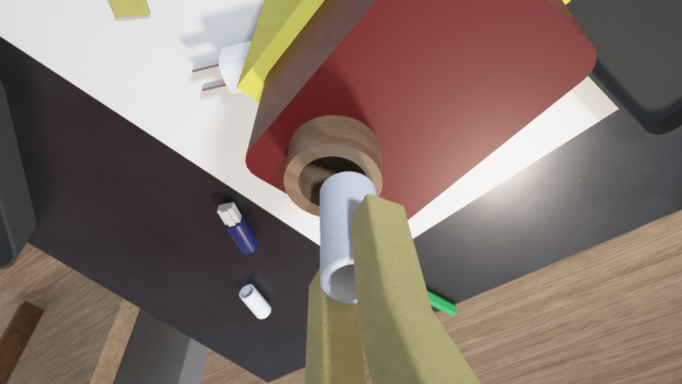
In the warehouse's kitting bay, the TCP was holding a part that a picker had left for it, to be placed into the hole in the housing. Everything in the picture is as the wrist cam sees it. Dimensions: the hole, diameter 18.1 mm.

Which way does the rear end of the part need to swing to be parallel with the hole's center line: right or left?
left
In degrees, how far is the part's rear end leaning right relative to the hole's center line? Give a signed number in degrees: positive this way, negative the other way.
+3.6
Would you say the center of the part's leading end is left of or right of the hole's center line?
right
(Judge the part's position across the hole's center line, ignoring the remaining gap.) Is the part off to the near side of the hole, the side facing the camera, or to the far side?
far
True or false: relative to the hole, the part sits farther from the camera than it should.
True
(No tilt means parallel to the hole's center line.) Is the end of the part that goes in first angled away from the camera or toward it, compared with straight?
away
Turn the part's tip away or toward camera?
toward
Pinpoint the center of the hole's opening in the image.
x=333, y=183
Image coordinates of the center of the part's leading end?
x=347, y=194
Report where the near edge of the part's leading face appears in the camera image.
x=348, y=171
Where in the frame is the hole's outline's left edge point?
x=298, y=182
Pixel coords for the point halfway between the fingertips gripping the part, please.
x=354, y=249
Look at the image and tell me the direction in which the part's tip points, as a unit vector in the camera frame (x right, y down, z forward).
[-0.04, -0.61, 0.79]
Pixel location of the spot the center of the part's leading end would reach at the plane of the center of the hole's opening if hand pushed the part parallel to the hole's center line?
x=347, y=188
